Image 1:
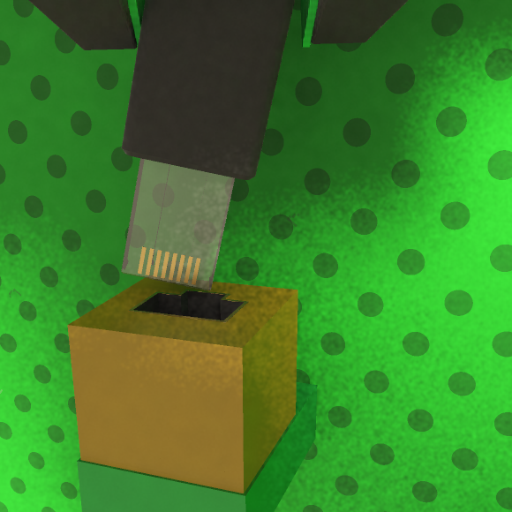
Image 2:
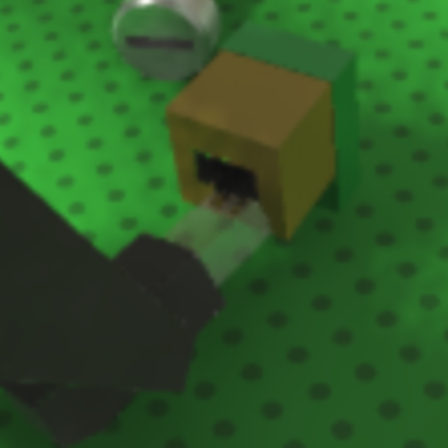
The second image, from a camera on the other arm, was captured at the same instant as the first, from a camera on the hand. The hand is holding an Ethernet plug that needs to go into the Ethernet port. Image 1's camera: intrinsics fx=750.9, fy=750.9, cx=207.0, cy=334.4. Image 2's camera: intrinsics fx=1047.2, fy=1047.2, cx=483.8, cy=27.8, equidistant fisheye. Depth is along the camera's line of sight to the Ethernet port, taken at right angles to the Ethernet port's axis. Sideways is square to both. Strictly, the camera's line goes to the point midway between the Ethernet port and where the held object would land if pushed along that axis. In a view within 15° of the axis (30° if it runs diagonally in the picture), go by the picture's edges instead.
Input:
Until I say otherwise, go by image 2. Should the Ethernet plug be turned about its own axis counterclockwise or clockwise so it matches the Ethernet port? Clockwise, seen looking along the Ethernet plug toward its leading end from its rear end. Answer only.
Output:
Clockwise
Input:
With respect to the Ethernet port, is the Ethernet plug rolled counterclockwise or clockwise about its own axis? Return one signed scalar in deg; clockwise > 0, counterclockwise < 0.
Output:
-21.4
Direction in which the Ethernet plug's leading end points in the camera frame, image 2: [0.54, -0.55, 0.64]
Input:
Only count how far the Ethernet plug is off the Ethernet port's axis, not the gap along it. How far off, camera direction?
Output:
0.6 mm too far from the camera.
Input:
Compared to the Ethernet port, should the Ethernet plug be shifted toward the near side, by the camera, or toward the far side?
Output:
Toward the near side, 0.6 mm.
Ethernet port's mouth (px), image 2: [226, 176]
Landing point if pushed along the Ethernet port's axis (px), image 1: [168, 294]
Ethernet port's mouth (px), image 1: [189, 306]
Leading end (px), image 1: [167, 275]
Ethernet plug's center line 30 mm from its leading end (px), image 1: [214, 34]
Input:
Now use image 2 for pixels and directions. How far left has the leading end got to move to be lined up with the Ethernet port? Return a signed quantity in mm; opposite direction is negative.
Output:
+5.8
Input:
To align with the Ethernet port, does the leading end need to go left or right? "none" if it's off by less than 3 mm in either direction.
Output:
Left
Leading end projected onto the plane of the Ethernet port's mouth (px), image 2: [251, 199]
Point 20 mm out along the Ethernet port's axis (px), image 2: [162, 253]
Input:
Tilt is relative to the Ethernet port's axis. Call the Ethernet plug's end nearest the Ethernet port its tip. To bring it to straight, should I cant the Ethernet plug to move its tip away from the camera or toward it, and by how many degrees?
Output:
Tip away from the camera, 11.1°
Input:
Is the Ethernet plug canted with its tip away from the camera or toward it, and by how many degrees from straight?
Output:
Tip toward the camera, 11.1°
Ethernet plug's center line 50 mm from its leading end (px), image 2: [33, 412]
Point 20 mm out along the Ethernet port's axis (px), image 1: [183, 144]
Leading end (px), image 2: [243, 208]
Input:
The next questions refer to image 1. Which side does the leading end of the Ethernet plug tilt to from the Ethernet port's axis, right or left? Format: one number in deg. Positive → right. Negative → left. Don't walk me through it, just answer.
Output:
-13.0
